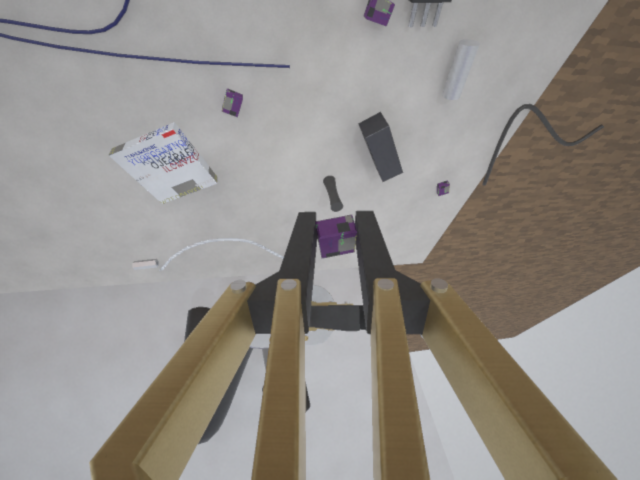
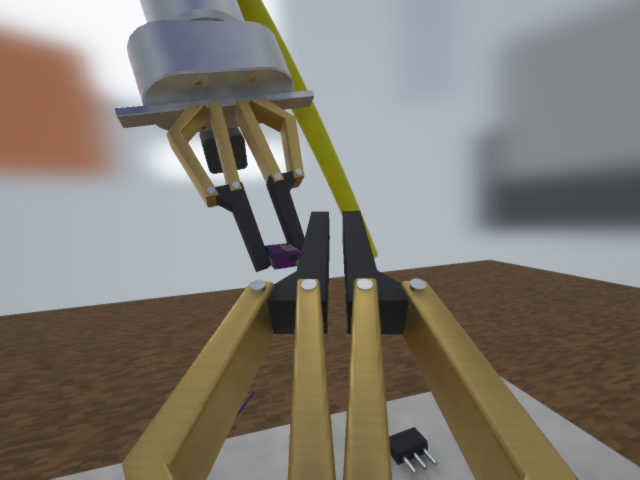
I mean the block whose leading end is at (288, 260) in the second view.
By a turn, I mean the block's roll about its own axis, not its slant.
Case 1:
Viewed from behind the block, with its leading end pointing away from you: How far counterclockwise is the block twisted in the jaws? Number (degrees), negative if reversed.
11
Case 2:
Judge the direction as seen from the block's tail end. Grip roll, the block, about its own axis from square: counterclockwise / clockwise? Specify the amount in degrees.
11° counterclockwise
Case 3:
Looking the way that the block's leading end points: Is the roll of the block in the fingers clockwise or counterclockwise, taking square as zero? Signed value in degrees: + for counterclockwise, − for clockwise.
11
